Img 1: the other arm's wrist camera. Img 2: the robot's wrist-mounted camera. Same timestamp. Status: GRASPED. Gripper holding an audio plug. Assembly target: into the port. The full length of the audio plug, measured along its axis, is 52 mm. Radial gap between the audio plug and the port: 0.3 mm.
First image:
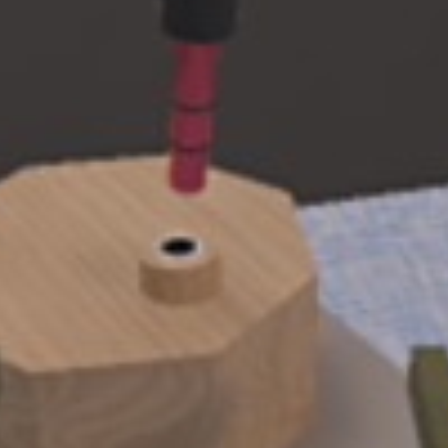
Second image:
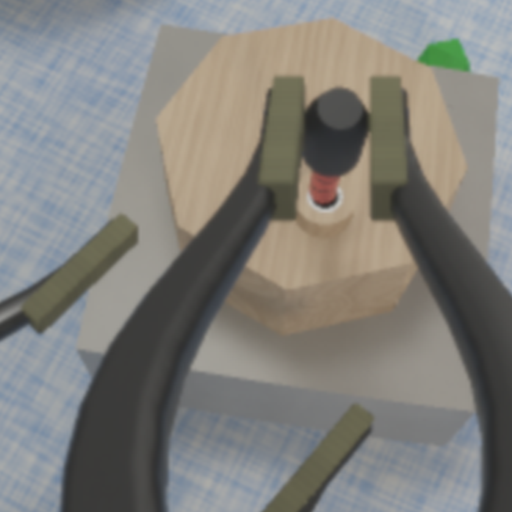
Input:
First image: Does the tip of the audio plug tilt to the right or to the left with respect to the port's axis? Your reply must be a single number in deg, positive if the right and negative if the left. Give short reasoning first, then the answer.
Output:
Tip at (186, 187)
30 mm back along its center line: (197, 23)
If it were straight, that would be at (177, 9)
The difference has a component of 18.9 px to the right
At about 6.65 px/mm, that's 18.9 / 6.65 = 2.8 mm
Its rear end leans asin(2.8 / 30) = 5° that way, so its tip points to the left
=> -5

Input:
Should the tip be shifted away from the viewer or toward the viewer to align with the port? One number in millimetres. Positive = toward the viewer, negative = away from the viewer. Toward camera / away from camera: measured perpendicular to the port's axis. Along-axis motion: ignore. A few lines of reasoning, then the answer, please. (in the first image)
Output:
The first image: tip at (186, 187), port at (178, 247)
The second image: tip at (322, 190), port at (324, 196)
Let g be the gap along the axis, d the offset away from the first image's camera, and s the offset to the right in the first image
s ≈ 2.0 mm
In the first image it looks 9.8 mm out along the axis: 0.86 g + 0.51 d = 9.8
In the second image it looks 1.2 mm out along the axis: 0.44 g + 0.8 d - 0.4 s = 1.2
Solving: g = 14.7 mm, d = -5.6 mm
=> -5.6

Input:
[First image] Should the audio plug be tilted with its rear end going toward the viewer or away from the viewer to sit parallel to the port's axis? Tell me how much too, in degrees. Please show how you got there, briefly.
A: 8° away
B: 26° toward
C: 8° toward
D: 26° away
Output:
If it were straight, the audio plug would be seen about 62° from end-on
It's seen about 54° from end-on
Its rear end leans 62 - 54 = 8° toward the viewer, so its tip points away from the viewer
=> A

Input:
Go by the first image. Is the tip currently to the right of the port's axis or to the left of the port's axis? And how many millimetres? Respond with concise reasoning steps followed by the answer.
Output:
Tip at (186, 187), port at (178, 247)
Gap along the axis ≈ 14.7 mm
Pushed straight in, it lands at (190, 263)
Its miss has a component of 11.4 px to the right
Scale that way ≈ 5.66 px/mm
Offset = 11.4 / 5.66 = 2.0 mm
=> Right, 2.0 mm
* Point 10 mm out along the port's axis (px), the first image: (175, 196)
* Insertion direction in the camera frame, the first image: [0.03, 0.79, 0.61]
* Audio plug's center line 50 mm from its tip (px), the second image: (339, 112)
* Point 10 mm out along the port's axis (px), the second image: (328, 177)
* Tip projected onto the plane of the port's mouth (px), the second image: (318, 218)

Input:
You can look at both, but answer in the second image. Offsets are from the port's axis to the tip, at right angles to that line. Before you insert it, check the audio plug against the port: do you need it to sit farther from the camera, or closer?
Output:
Farther

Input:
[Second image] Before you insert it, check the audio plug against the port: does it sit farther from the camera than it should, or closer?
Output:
Closer

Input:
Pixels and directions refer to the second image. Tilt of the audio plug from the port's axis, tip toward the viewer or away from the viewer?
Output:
Away

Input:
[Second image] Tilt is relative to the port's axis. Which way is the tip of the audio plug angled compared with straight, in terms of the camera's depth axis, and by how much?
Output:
Away from the camera, 10°
